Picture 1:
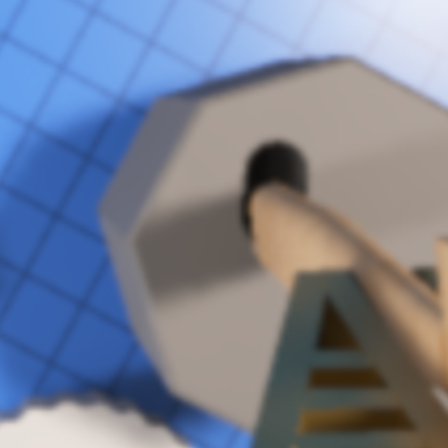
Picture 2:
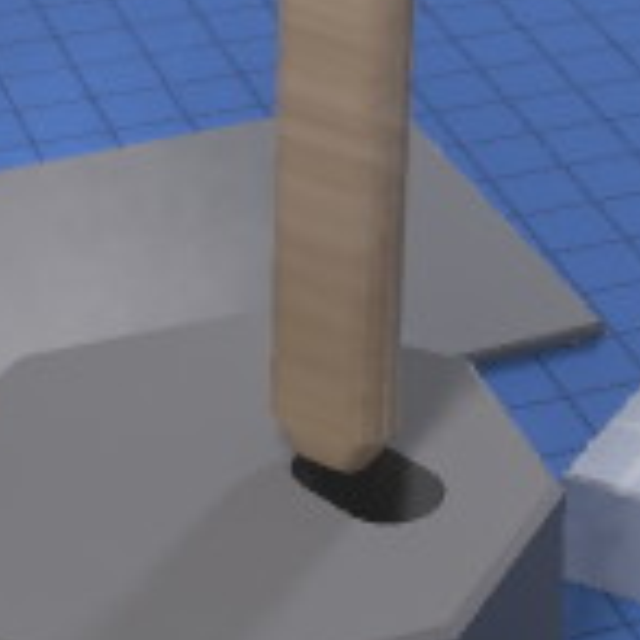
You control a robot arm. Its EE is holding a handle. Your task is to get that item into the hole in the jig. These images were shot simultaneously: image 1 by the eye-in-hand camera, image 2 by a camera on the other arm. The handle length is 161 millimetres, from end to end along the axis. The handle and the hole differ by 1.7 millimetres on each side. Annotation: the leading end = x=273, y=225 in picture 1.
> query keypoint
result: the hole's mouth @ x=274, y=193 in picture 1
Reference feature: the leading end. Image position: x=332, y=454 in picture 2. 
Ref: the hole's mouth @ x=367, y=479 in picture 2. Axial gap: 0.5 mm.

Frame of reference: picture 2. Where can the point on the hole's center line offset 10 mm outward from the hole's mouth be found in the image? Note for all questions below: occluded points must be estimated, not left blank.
x=365, y=385

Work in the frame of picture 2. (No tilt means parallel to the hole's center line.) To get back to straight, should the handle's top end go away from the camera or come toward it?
Toward

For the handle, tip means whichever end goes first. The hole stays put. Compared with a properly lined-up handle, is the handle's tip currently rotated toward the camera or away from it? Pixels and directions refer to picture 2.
The tip is rotated 2.7° toward the camera.

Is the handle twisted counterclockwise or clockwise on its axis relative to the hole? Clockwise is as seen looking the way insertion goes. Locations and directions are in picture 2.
counterclockwise

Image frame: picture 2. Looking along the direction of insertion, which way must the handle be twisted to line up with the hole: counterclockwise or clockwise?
clockwise

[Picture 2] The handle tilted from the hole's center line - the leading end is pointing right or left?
left

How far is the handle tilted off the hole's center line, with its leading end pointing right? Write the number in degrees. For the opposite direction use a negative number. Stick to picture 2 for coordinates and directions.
-3.2

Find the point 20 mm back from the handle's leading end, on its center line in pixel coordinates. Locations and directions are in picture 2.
x=338, y=260

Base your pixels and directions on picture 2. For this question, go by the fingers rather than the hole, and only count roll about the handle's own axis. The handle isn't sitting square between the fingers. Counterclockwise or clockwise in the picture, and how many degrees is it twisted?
Counterclockwise, 5.2°

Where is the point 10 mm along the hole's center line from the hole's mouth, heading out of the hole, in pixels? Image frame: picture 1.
x=287, y=198

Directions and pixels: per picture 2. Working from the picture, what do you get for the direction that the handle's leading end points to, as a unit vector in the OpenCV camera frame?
[-0.07, 0.91, 0.41]

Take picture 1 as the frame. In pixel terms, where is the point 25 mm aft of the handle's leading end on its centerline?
x=294, y=240

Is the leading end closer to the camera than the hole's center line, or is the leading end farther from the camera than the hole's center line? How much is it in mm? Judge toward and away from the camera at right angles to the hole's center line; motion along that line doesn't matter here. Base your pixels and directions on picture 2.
4 mm farther

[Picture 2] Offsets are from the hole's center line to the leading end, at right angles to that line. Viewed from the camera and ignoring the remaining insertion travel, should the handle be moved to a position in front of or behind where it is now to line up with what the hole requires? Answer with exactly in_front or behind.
in_front

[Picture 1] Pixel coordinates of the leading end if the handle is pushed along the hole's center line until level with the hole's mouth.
x=272, y=225

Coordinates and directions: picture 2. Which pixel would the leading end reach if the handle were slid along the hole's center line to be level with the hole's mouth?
x=332, y=458
